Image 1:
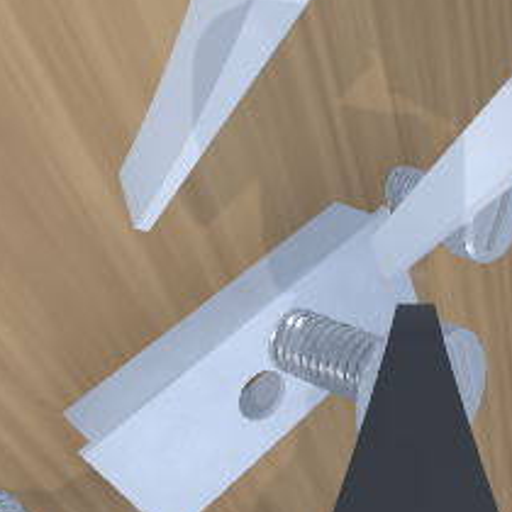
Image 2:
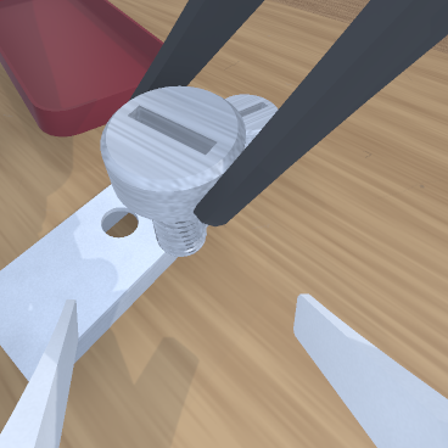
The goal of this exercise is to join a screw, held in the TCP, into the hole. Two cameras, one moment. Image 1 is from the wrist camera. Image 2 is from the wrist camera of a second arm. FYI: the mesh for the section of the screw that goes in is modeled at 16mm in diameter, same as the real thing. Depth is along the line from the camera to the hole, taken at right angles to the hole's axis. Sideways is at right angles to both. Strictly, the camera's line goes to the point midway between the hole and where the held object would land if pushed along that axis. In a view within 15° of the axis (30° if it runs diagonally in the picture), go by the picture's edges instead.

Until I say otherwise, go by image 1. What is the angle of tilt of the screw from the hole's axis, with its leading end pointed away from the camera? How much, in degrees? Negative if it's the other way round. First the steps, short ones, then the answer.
If it were straight, the screw would be seen about 43° from end-on
It's seen about 49° from end-on
Its rear end leans 49 - 43 = 6° further from the camera, so its leading end points nearer to the camera
Final answer: -6
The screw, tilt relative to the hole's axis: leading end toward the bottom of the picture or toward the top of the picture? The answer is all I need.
down
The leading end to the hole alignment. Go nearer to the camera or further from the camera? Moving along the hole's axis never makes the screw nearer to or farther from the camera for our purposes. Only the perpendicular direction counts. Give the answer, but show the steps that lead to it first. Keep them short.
Image 1: leading end at [291, 338], hole at [262, 395]
Image 2: leading end at [180, 235], hole at [119, 222]
Let g be the gap along the axis, d the offset away from image 1's camera, and s the offset downward in image 1
s ≈ -16.7 mm
In image 1 it looks -2.6 mm out along the axis: 0.7 g + 0.72 d + 0.04 s = -2.6
In image 2 it looks 18.7 mm across the axis (right is positive): -0.86 d + 0.5 s = 18.7
Solving: g = 29.6 mm, d = -31.5 mm
Final answer: further
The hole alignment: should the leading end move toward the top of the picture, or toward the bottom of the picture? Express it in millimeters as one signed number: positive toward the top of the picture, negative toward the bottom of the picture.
-16.7
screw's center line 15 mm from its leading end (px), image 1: [339, 358]
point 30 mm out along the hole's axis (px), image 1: [326, 440]
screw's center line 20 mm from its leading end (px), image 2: [177, 198]
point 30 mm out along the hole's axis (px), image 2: [113, 173]
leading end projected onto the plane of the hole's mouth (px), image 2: [175, 278]
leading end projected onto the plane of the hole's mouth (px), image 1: [223, 299]
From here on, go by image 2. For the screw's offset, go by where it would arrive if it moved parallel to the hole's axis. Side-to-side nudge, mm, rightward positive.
-22.3 mm
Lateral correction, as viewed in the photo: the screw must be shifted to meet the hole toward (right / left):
Left
